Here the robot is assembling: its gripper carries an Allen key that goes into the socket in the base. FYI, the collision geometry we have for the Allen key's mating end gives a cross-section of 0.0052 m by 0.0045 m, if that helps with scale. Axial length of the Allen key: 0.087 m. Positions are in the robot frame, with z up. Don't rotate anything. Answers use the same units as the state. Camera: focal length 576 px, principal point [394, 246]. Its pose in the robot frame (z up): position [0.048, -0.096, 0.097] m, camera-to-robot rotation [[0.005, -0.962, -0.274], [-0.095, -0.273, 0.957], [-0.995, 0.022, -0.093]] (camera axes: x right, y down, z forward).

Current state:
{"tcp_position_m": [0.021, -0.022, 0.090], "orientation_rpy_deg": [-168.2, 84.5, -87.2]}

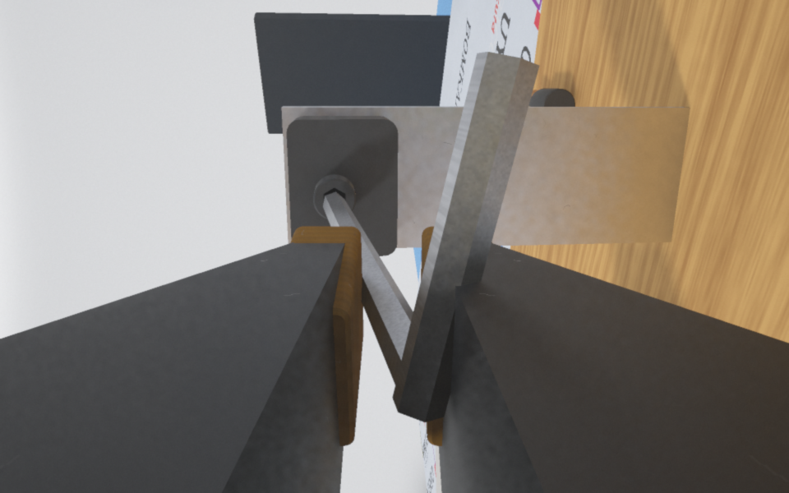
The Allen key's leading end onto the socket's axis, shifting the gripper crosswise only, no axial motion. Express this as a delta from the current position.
[0.000, 0.000, 0.000]
